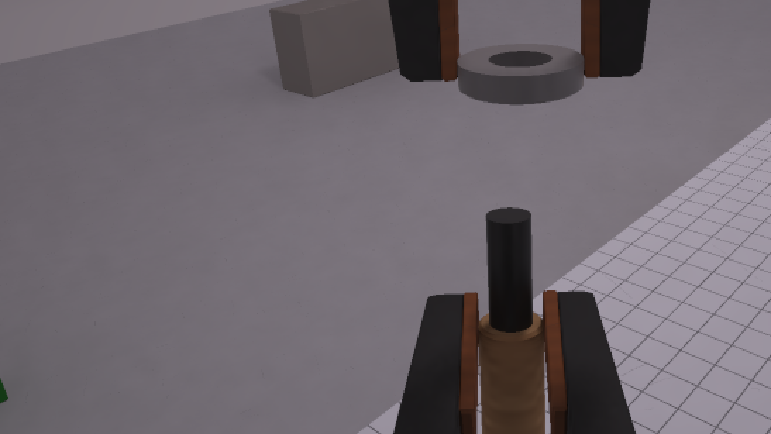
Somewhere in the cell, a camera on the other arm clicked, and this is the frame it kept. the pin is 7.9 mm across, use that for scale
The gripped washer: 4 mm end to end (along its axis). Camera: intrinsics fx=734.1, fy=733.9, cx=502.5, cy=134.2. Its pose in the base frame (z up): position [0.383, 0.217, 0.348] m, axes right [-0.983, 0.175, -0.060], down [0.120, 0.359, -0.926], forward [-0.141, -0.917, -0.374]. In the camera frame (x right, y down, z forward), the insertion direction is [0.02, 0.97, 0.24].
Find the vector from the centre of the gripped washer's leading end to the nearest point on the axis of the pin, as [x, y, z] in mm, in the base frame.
[1.6, -5.1, -0.6]
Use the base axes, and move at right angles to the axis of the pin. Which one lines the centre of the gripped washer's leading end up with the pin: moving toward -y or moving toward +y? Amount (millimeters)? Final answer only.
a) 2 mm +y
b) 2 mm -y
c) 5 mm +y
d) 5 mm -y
d
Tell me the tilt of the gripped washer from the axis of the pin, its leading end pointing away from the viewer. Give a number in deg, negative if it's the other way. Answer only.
7
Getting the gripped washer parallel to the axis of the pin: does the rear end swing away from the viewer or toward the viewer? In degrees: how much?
Away, 7°
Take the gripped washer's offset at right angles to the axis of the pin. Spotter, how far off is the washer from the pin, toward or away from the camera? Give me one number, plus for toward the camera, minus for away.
+5 mm
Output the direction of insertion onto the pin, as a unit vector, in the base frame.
[0.06, 0.13, -0.99]
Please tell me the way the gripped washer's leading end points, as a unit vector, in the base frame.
[0.03, 0.02, -1.00]
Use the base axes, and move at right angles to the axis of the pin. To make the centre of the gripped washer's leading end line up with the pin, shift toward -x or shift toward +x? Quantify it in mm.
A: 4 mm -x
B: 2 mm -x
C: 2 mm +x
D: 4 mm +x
C
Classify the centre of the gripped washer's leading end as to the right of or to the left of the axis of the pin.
Right
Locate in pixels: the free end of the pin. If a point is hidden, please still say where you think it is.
(508, 215)
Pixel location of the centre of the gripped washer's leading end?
(520, 85)
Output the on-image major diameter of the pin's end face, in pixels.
45 px
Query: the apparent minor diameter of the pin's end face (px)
16 px
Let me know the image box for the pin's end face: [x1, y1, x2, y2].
[485, 207, 531, 223]
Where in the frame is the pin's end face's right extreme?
(531, 214)
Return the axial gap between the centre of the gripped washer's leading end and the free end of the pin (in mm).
23 mm
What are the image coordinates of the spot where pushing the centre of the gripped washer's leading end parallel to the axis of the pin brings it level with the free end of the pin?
(523, 224)
